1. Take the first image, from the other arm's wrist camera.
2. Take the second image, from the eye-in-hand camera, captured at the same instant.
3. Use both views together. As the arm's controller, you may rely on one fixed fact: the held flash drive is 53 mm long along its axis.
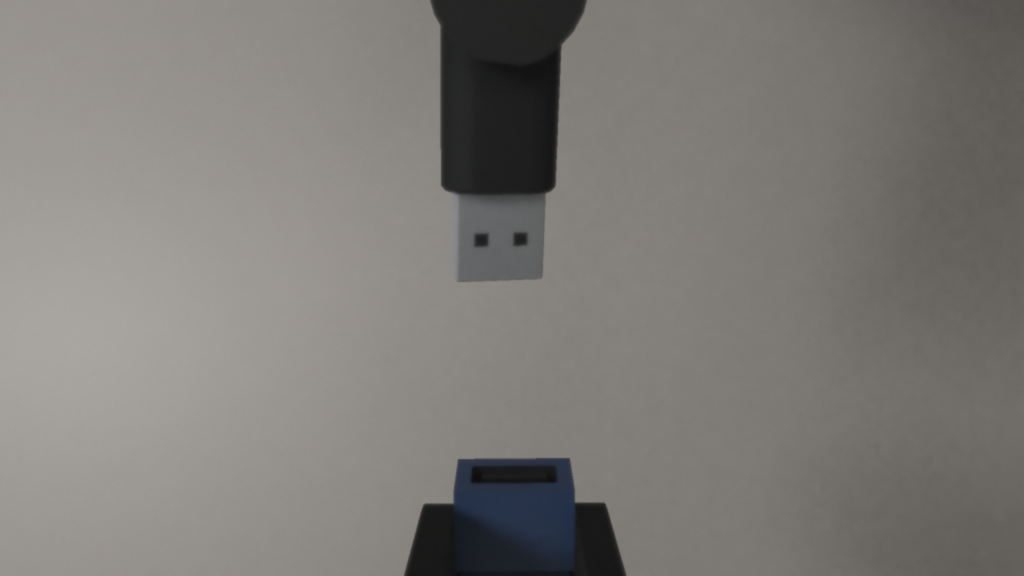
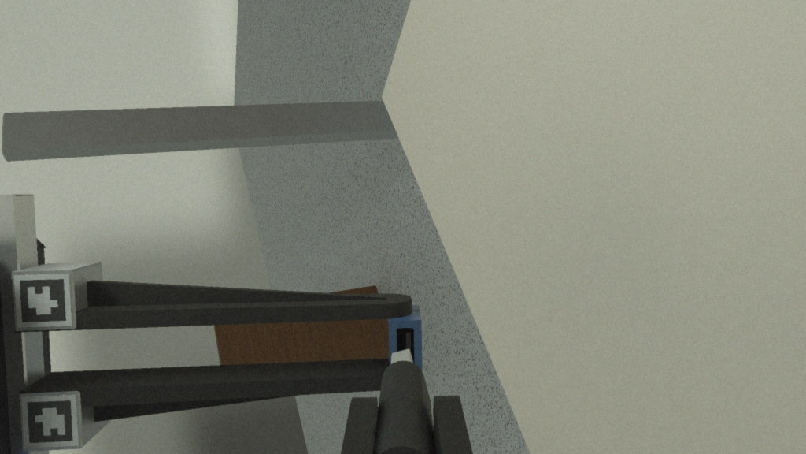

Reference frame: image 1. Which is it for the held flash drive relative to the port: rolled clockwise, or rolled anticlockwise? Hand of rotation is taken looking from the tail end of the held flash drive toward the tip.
anticlockwise
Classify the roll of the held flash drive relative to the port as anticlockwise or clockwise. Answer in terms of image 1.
anticlockwise
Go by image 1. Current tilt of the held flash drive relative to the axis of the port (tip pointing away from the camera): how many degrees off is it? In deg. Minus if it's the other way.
1
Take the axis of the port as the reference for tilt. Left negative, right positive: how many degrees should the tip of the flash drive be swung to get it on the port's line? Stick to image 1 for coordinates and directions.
2°
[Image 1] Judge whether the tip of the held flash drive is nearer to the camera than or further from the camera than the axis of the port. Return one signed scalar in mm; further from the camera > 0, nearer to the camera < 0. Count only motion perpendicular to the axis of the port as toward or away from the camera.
0.1
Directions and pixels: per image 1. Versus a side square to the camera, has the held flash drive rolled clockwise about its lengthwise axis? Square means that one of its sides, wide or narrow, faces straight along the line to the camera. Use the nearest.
no
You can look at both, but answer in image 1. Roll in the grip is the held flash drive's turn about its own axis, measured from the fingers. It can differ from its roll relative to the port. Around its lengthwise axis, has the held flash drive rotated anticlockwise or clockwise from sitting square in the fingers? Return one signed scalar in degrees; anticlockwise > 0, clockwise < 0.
13
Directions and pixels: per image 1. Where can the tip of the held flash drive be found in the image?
[496, 276]
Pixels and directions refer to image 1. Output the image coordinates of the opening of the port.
[514, 474]
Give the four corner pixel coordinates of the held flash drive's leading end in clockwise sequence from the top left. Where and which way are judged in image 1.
[450, 274], [534, 271], [543, 279], [455, 282]
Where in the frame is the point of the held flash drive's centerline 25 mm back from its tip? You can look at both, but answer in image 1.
[500, 88]
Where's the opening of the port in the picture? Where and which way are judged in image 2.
[405, 349]
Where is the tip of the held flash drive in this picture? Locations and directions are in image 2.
[406, 373]
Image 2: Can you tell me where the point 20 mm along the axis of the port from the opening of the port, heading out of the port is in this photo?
[406, 370]
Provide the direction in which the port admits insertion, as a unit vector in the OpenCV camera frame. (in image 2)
[0.00, -0.06, 1.00]
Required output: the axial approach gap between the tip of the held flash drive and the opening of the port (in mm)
30.1 mm
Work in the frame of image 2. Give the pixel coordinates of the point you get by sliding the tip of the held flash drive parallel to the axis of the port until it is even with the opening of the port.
[405, 341]
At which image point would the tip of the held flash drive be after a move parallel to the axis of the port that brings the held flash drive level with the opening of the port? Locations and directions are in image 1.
[499, 474]
